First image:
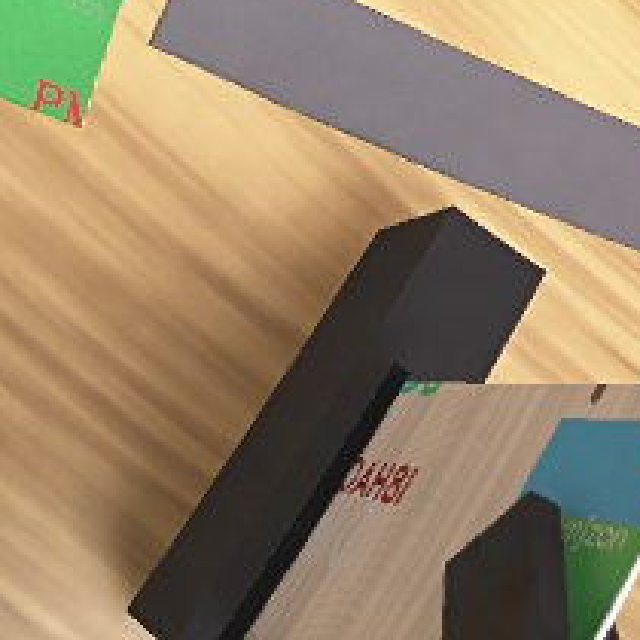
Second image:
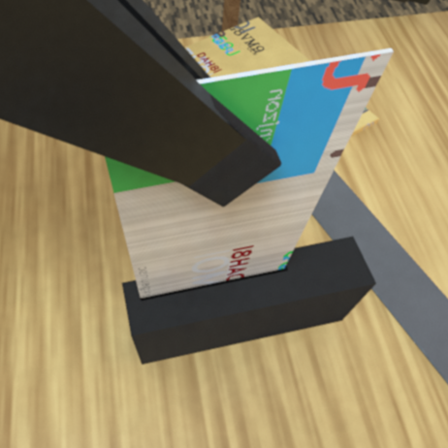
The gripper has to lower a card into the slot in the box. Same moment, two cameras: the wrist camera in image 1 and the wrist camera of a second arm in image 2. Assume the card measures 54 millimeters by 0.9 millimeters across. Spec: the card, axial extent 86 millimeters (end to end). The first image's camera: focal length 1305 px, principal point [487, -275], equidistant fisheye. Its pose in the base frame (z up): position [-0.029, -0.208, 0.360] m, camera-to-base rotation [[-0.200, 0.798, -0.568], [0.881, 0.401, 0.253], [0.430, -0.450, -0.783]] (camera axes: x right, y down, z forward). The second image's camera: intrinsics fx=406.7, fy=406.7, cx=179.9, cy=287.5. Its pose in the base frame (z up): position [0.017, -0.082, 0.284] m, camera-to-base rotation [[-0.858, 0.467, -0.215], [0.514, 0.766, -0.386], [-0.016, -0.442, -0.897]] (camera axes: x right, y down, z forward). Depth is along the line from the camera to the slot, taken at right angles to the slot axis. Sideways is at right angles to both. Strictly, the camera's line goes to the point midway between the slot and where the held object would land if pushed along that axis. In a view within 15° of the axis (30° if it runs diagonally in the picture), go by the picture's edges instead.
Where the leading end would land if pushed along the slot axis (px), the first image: [320, 514]
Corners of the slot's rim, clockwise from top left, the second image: [139, 292], [285, 262], [288, 270], [141, 300]
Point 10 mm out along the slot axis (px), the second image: [216, 268]
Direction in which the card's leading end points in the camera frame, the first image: [-0.46, 0.42, 0.78]
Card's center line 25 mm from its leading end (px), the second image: [218, 248]
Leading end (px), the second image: [213, 282]
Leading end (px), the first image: [325, 516]
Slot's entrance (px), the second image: [214, 281]
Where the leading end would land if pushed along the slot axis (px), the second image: [212, 285]
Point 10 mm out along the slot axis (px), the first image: [337, 510]
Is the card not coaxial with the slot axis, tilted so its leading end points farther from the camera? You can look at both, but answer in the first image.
No
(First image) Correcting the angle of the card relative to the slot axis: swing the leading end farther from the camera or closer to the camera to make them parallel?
Farther
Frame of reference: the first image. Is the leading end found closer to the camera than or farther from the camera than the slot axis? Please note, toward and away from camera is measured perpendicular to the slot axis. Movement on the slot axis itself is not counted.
Farther
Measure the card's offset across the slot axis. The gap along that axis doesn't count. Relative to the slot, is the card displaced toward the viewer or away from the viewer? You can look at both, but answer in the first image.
Away from the viewer
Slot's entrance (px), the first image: [317, 505]
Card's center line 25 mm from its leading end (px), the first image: [387, 535]
